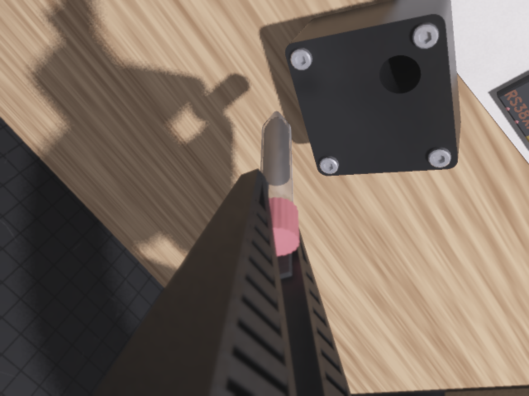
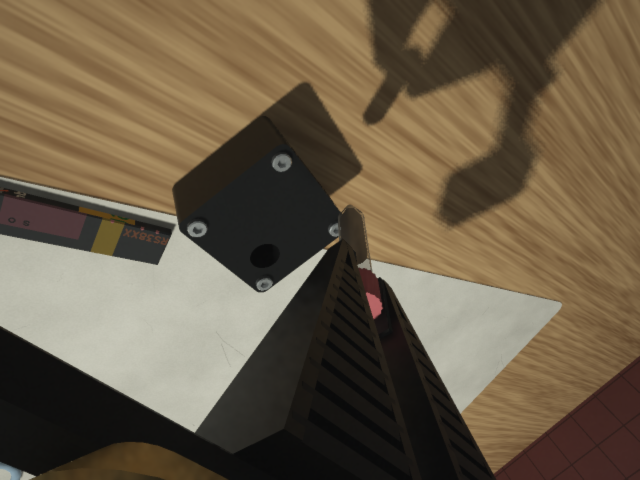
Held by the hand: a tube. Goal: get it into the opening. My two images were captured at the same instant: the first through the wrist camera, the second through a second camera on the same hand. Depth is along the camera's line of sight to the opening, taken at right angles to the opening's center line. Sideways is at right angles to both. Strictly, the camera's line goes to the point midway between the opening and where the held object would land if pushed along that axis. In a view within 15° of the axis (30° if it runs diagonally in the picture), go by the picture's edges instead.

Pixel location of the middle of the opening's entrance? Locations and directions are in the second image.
(265, 256)

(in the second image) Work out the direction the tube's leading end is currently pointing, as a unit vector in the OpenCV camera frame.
[0.01, -0.57, 0.82]

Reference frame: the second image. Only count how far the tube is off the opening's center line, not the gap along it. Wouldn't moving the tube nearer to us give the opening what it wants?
No

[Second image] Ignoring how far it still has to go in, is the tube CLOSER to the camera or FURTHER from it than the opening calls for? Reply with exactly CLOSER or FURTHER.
CLOSER

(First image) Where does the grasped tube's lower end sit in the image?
(276, 113)

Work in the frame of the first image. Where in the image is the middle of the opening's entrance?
(399, 74)

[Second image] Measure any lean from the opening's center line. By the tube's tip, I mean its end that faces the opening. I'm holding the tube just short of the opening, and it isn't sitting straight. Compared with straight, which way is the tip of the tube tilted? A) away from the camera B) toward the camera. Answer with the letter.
A

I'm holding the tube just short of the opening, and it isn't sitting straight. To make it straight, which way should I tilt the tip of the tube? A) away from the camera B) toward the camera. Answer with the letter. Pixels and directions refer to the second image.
B

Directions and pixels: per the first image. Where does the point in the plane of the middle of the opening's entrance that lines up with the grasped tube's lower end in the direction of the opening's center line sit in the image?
(286, 100)

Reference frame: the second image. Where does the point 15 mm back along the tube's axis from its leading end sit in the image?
(352, 229)

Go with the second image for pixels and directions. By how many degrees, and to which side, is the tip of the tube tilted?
18° to the right

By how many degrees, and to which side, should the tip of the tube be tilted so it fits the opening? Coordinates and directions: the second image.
18° to the left

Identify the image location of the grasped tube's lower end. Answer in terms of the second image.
(349, 207)

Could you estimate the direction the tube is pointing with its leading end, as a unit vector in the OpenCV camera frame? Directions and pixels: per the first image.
[0.02, -0.73, 0.68]

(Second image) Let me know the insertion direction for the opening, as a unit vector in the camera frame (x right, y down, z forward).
[-0.35, -0.58, 0.73]

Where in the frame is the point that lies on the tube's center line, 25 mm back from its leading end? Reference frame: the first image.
(276, 164)

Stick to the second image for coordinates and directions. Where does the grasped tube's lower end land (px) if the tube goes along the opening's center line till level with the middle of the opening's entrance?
(338, 192)

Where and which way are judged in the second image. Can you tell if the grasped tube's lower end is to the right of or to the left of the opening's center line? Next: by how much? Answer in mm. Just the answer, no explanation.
38.2 mm right
